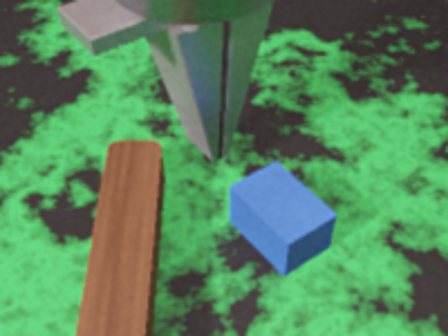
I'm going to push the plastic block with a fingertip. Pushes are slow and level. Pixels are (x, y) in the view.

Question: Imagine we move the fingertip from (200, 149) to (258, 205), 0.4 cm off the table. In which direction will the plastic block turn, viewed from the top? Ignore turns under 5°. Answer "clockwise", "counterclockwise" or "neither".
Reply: neither
